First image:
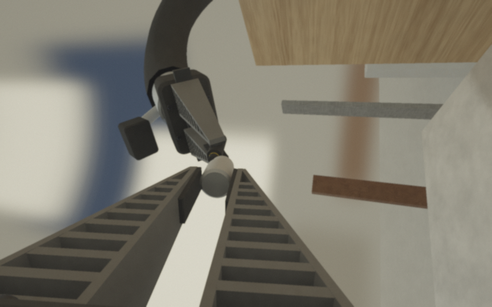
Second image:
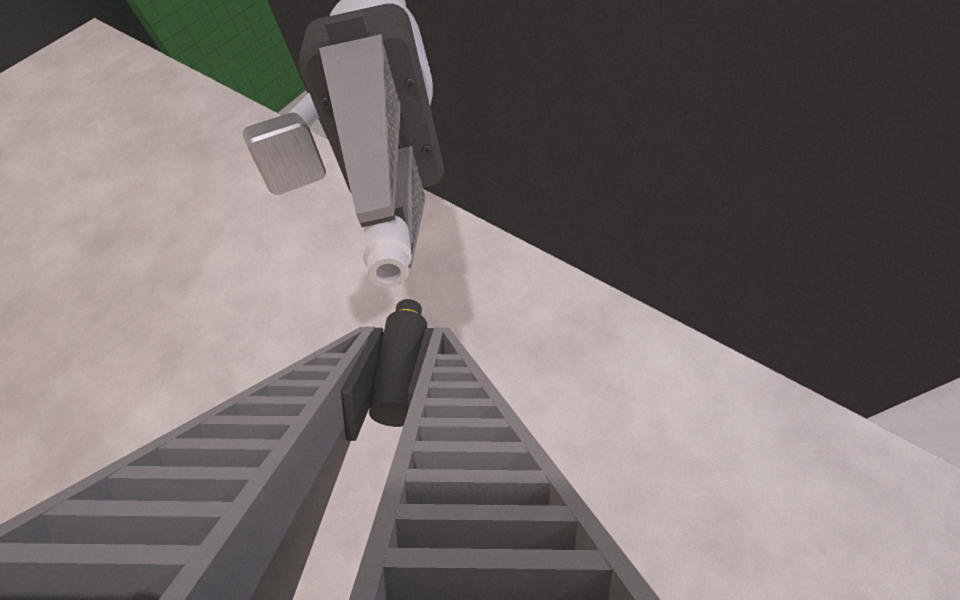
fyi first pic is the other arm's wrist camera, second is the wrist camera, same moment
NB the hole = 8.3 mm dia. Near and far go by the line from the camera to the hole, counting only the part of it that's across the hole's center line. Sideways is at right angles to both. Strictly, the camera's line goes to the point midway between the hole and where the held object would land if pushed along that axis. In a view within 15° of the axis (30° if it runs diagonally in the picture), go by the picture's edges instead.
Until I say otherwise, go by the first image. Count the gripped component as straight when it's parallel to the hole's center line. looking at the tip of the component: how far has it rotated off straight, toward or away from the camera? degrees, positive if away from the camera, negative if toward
+10°

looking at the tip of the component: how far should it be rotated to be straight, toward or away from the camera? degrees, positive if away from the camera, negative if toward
-10°

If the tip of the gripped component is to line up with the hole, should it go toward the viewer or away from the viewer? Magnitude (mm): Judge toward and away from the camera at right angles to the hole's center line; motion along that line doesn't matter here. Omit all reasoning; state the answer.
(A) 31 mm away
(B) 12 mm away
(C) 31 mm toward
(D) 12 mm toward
D

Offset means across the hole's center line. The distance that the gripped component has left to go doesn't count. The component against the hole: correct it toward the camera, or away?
toward the camera
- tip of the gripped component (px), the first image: (212, 160)
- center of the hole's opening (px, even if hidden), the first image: (222, 166)
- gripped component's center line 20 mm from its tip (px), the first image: (217, 146)
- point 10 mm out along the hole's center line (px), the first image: (225, 160)
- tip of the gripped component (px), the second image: (409, 307)
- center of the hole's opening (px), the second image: (388, 273)
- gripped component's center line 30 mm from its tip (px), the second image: (395, 402)
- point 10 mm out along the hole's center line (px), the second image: (389, 293)
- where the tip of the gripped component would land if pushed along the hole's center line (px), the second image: (402, 242)
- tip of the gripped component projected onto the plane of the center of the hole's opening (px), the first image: (204, 177)

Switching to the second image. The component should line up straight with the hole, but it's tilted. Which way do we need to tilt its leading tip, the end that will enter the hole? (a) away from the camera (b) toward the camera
a

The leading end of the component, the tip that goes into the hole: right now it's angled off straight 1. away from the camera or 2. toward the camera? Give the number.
2
